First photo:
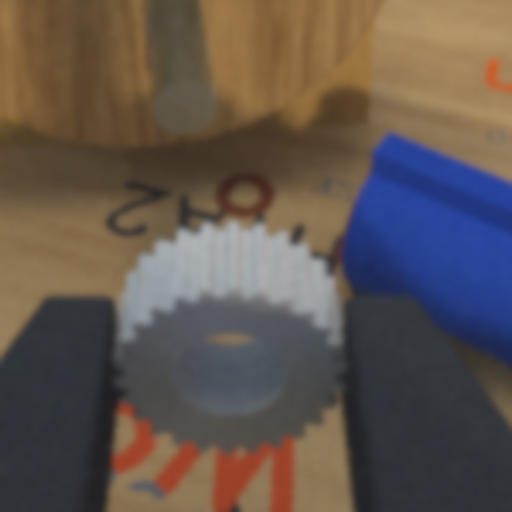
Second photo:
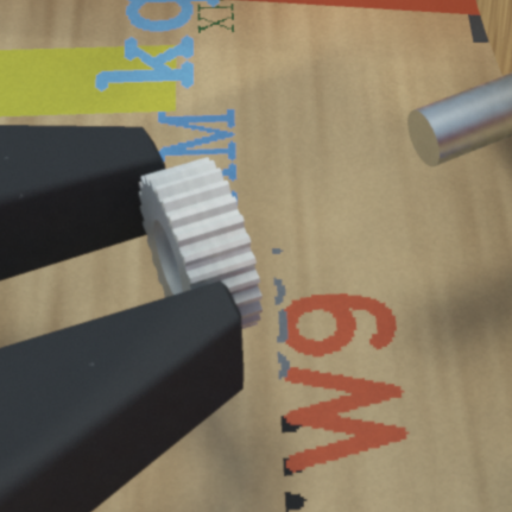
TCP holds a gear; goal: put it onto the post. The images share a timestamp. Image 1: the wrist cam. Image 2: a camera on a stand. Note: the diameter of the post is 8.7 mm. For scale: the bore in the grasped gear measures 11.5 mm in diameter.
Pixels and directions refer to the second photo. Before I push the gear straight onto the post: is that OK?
No. Swing the gear's tail end 4° down in the image and 4° towards the camera, pivoting on its leading end. Move the gear 4 mm up in the image. Then push it straight on.
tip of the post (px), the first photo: [185, 108]
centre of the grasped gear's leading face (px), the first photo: [230, 305]
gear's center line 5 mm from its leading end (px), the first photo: [230, 343]
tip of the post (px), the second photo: [423, 138]
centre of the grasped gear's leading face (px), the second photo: [230, 241]
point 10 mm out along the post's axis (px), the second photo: [363, 161]
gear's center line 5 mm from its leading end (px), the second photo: [195, 252]
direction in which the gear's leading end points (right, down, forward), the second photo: [0.91, -0.27, 0.32]
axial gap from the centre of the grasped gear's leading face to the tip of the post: 32 mm
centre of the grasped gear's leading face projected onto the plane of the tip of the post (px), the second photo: [432, 161]
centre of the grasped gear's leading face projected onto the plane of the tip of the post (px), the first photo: [205, 120]
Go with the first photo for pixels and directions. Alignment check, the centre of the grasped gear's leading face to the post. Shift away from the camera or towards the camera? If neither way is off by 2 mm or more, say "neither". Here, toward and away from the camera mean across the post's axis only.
towards
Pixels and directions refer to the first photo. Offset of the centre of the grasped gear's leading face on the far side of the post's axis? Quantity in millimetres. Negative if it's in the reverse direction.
2
